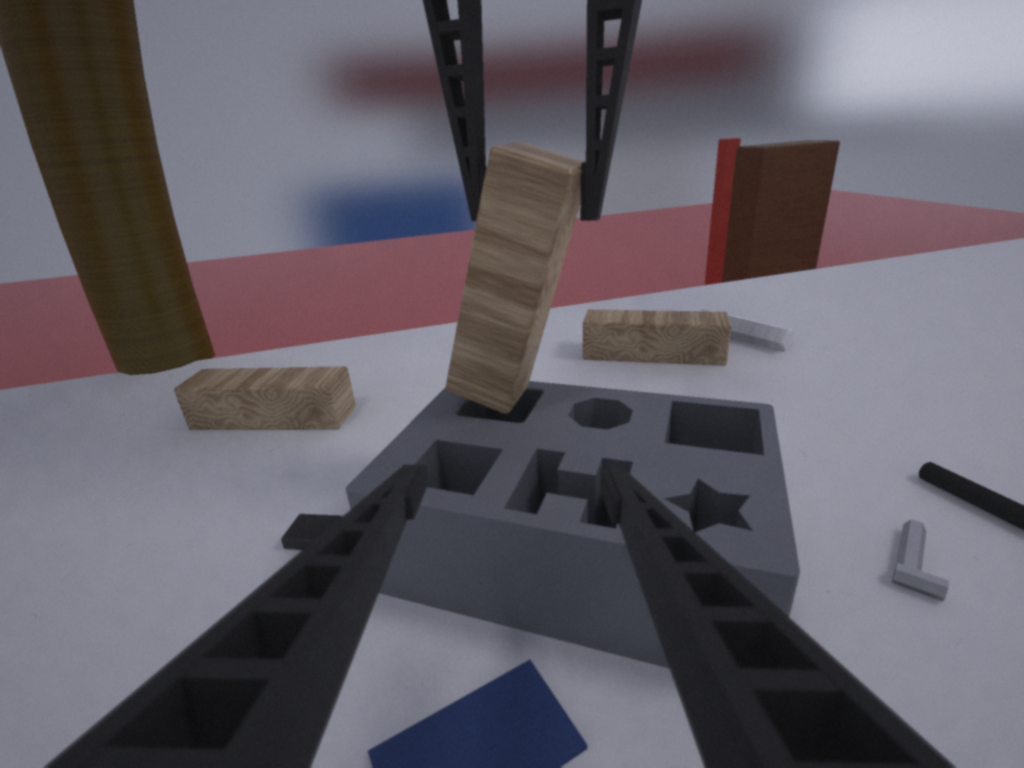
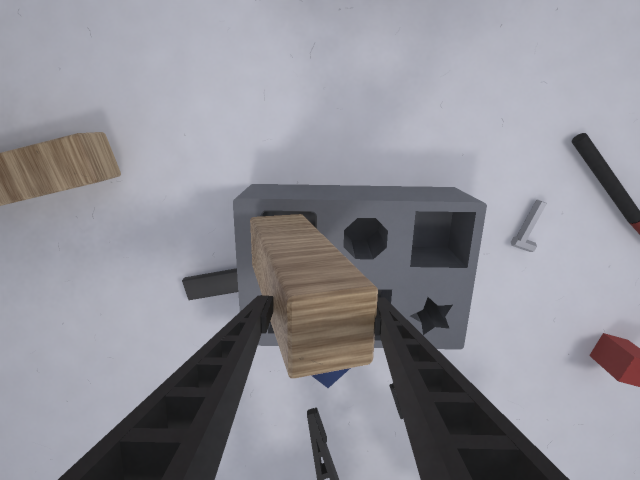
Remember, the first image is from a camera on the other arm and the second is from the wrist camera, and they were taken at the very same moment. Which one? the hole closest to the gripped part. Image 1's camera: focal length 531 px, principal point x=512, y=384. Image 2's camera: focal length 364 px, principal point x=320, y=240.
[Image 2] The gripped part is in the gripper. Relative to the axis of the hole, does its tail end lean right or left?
right
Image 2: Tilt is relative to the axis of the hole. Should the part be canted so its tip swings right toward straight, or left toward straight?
Right
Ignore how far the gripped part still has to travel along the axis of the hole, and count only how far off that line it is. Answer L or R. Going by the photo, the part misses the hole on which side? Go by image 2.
L
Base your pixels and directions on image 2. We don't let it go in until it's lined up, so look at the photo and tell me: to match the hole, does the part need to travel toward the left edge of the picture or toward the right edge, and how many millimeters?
Toward the right edge, 6 mm
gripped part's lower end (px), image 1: x=487, y=388
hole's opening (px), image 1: x=501, y=401
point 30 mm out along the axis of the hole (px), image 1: x=496, y=341
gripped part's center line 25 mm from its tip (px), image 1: x=499, y=340
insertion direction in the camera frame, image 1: [0.06, 0.89, 0.44]
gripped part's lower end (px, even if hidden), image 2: x=277, y=240
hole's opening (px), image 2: x=289, y=237
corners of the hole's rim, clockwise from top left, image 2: x=261, y=211, x=315, y=212, x=315, y=262, x=263, y=261
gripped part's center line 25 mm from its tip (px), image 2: x=286, y=255
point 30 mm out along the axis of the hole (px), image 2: x=283, y=255
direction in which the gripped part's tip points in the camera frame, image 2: [-0.29, -0.30, 0.91]
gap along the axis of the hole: 6 mm
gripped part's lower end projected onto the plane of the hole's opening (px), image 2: x=278, y=237
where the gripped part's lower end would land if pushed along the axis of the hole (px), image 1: x=488, y=400
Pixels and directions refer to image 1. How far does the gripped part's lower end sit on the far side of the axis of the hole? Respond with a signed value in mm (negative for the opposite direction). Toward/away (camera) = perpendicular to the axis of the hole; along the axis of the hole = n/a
+3
